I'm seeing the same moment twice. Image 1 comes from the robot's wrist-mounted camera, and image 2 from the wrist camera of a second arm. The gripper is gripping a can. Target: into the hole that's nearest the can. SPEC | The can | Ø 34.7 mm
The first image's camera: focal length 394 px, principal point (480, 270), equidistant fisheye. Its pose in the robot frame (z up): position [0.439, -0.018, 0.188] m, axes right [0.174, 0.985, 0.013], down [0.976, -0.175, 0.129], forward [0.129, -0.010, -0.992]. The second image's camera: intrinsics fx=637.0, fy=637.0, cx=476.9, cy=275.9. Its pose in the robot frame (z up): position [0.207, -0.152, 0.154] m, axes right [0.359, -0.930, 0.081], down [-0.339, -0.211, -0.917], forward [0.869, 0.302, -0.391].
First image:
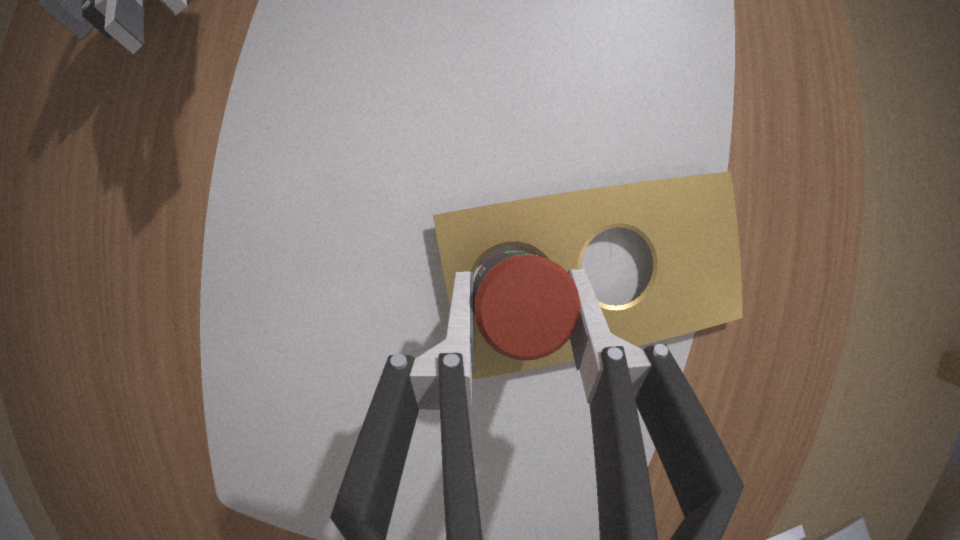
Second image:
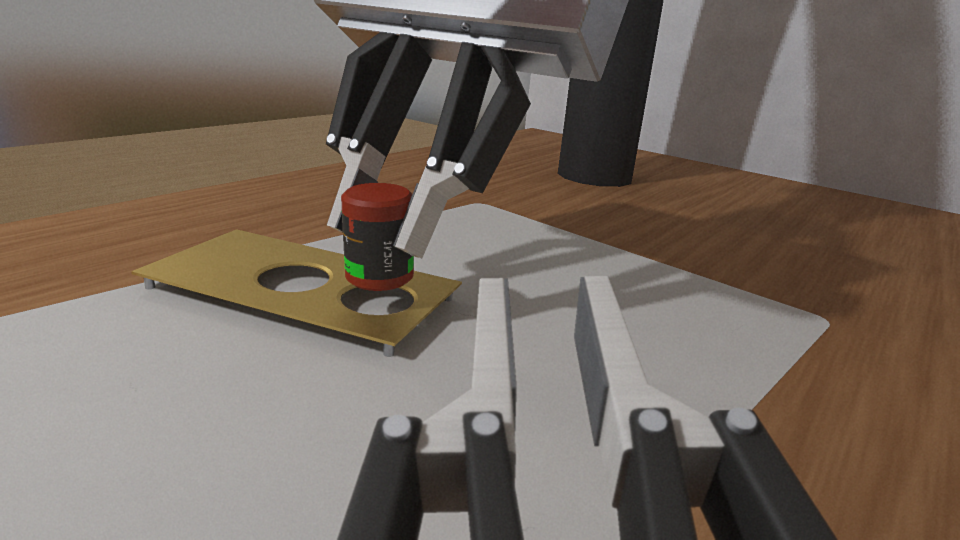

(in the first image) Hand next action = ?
Tilt the can's back end 3 degrees down in the image, pivoting on its leading end. Move the can 1.3 mm right. Then slide it straight in.
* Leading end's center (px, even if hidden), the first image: (512, 290)
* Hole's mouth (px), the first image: (513, 286)
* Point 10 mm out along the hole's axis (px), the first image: (515, 290)
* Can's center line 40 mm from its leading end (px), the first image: (527, 307)
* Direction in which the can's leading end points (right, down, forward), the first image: [-0.04, -0.08, 1.00]
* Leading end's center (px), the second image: (379, 277)
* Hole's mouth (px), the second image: (377, 296)
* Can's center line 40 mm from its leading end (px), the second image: (377, 203)
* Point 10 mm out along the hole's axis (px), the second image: (378, 279)
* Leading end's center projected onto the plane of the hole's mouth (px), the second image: (379, 297)
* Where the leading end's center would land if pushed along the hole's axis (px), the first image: (510, 286)
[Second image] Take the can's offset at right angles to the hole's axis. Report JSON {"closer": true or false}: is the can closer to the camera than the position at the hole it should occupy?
{"closer": true}
